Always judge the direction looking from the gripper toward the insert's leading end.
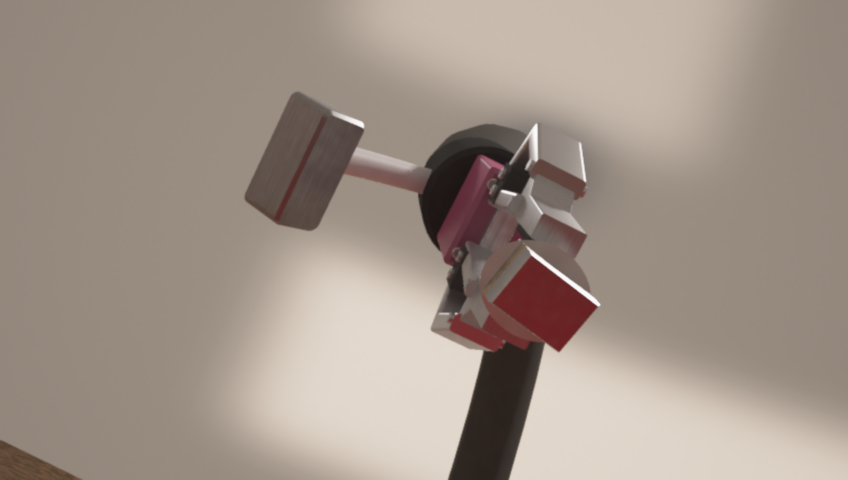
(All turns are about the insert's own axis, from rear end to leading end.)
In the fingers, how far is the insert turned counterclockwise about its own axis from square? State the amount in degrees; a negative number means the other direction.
12
